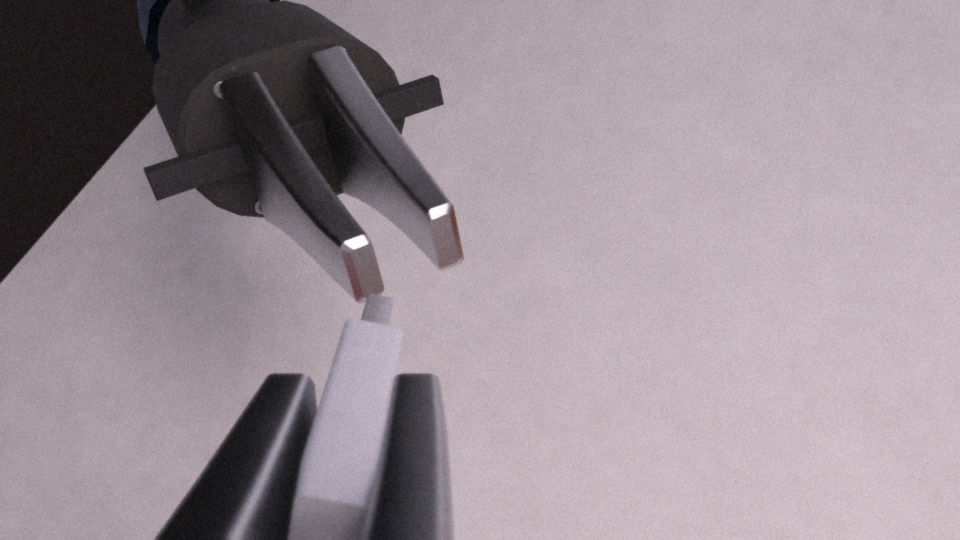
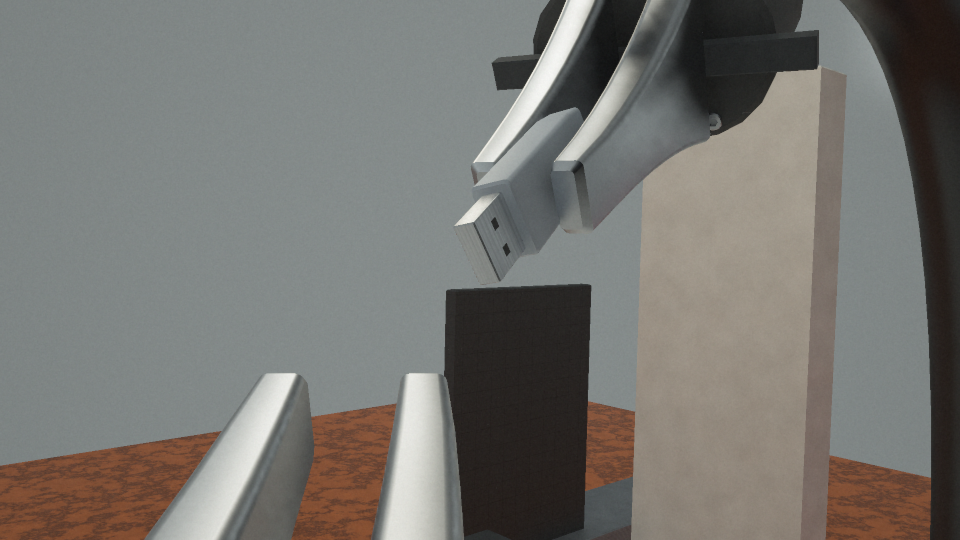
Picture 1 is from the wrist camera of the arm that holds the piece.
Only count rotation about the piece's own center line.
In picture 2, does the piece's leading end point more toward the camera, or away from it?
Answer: Toward

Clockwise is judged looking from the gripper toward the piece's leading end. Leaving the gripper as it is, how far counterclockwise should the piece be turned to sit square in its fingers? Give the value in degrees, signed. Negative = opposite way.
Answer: +12

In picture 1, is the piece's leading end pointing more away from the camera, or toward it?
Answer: Away

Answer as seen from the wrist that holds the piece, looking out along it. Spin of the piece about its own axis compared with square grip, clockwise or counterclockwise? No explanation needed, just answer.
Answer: Clockwise
